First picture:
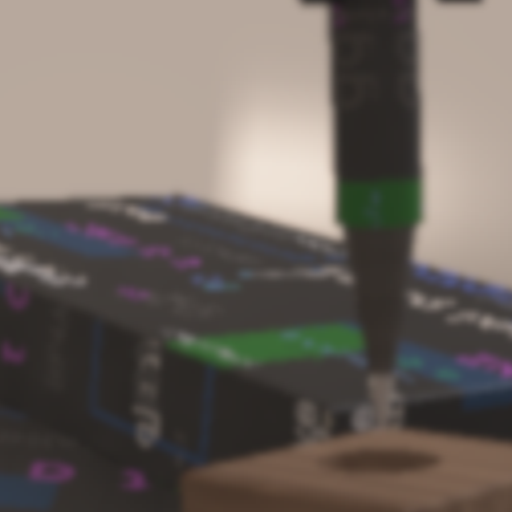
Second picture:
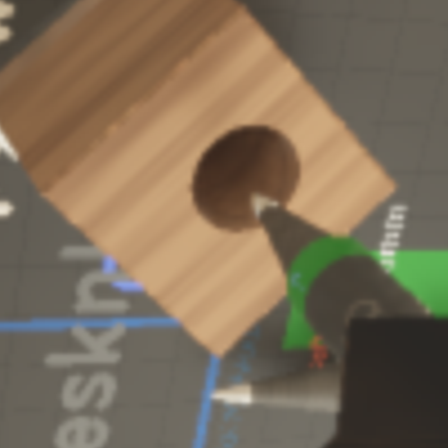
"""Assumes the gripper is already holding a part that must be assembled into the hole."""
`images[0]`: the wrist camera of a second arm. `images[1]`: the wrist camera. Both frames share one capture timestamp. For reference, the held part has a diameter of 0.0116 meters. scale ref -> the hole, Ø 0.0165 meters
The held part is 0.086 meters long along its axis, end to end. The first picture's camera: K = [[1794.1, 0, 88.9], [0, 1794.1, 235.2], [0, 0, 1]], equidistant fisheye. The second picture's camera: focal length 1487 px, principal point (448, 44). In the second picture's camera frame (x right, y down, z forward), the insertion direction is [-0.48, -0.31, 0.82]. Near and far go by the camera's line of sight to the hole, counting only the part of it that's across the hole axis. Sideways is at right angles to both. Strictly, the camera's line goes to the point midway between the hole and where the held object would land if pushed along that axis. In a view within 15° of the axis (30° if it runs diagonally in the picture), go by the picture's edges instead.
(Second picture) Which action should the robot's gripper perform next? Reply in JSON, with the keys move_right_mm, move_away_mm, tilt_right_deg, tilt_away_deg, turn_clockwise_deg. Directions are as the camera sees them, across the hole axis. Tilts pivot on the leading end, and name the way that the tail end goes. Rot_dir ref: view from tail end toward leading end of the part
{"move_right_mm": 1.0, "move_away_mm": 0.2, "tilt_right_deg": 0, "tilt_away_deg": 0, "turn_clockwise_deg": 0}
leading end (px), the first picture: (382, 423)
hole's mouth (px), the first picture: (378, 460)
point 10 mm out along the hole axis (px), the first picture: (377, 384)
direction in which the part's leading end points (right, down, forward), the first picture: [0.03, 1.00, 0.07]
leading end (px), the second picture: (254, 196)
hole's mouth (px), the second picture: (246, 178)
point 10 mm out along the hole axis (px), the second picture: (273, 207)
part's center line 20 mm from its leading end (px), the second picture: (311, 258)
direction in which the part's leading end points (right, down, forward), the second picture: [-0.47, -0.31, 0.82]
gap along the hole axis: 5.0 mm
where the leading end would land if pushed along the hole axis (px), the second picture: (240, 182)
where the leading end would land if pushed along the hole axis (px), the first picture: (383, 461)
